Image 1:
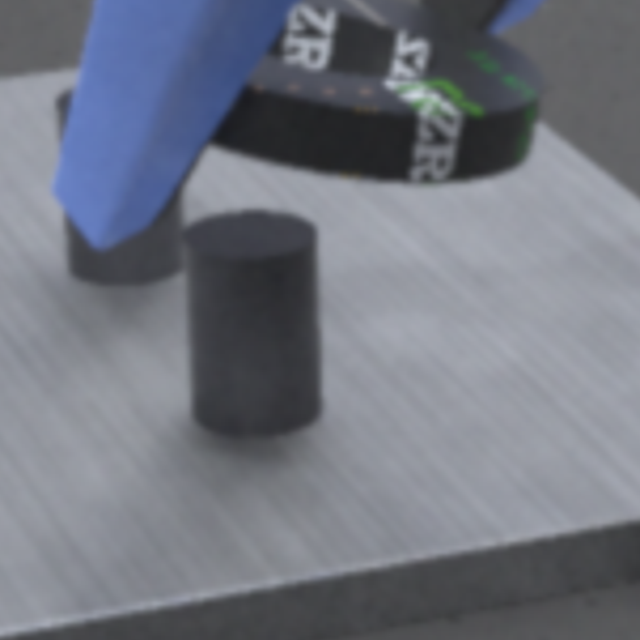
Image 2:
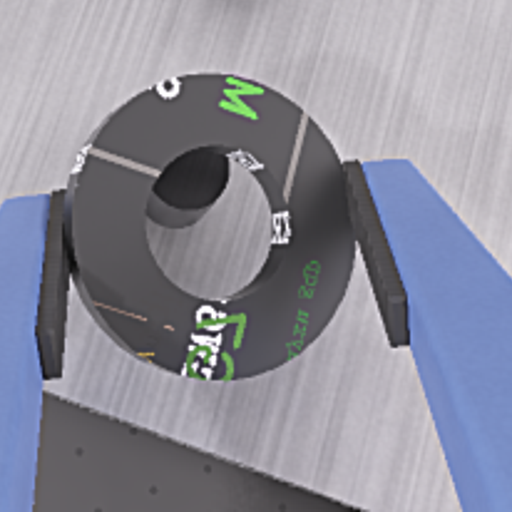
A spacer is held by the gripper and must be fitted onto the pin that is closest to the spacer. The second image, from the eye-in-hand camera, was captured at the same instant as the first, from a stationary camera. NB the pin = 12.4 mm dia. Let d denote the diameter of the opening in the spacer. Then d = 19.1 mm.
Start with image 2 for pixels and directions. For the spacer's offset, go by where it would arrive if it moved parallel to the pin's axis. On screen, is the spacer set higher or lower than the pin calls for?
lower
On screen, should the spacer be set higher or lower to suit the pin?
higher
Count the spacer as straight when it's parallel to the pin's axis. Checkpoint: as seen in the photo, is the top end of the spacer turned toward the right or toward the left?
right
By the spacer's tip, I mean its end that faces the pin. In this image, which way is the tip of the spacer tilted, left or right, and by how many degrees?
Left, 10 degrees
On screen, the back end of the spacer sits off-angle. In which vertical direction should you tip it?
Up
